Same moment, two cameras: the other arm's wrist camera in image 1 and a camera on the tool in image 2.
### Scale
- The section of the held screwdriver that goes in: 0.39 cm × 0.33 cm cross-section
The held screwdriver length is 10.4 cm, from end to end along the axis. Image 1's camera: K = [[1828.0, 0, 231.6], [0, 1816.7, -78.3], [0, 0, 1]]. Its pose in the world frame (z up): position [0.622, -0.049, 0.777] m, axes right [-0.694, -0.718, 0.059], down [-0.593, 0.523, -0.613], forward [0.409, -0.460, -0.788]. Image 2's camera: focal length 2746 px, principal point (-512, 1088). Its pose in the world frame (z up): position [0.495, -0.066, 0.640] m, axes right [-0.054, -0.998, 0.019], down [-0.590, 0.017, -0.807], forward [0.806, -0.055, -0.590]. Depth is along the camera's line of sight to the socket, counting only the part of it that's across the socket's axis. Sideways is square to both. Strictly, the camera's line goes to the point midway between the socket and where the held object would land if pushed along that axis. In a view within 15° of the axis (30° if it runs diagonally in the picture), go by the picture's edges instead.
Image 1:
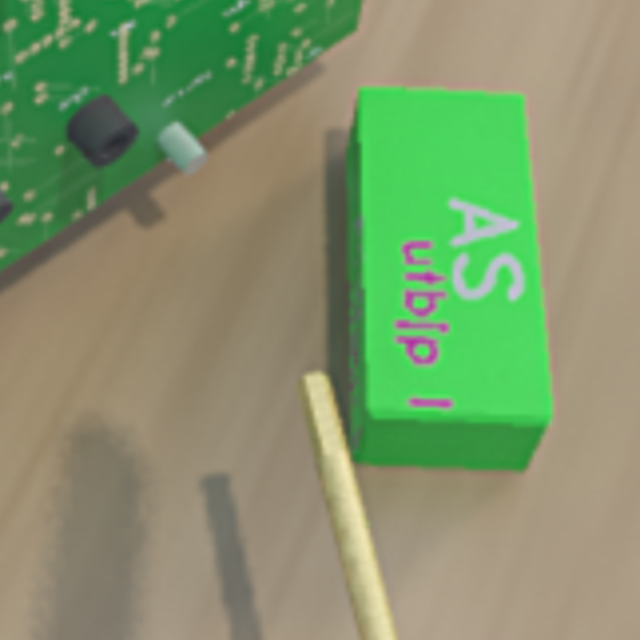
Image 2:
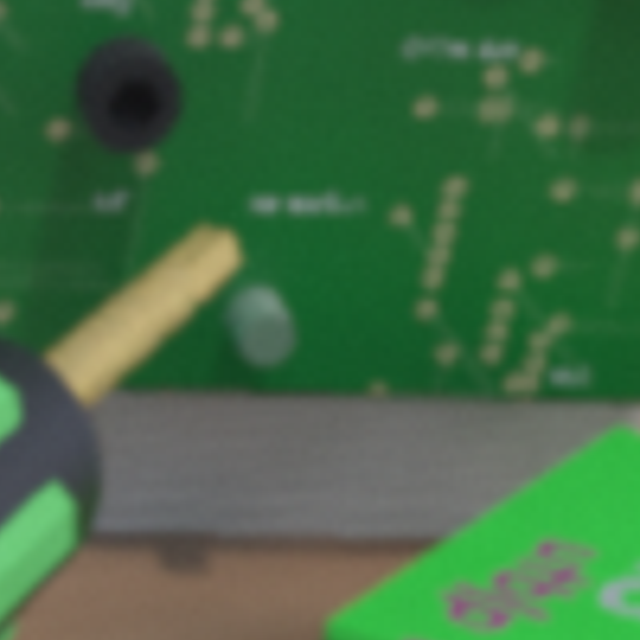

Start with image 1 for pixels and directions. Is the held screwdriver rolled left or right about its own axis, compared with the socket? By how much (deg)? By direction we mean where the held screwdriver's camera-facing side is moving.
Can't tell exactly from this view: probably between 20° left and 12° right. A closer look or another angle would help.

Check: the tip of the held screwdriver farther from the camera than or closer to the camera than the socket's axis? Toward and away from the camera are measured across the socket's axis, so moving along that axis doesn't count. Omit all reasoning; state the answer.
closer

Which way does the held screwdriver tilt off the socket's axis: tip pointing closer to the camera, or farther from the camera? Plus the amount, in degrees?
13° farther

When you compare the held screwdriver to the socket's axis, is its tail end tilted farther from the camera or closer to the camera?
closer

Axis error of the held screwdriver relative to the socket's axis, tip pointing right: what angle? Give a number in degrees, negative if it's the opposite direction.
25

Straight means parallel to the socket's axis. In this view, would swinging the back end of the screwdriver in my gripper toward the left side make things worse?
Yes

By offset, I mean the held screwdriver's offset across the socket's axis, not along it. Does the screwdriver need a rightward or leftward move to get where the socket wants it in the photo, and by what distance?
Rightward, 1.0 mm

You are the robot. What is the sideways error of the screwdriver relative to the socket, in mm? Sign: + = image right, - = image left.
-1.0 mm
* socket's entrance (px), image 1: (115, 146)
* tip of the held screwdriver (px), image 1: (311, 379)
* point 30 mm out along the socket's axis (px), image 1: (268, 317)
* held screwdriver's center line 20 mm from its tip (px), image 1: (354, 545)
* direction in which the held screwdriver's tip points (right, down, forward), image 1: [-0.21, -0.75, 0.62]
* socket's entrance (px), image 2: (134, 105)
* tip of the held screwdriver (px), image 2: (212, 254)
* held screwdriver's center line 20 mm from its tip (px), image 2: (117, 337)
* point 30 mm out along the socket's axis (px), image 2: (207, 235)
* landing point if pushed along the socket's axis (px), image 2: (114, 78)
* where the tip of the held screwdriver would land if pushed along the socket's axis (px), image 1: (103, 146)

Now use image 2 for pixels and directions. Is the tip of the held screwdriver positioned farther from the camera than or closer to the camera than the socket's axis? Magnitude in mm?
2.7 mm closer

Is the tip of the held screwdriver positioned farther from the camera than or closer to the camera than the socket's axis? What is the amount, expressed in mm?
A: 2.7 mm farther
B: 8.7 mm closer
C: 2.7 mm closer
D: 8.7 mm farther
C
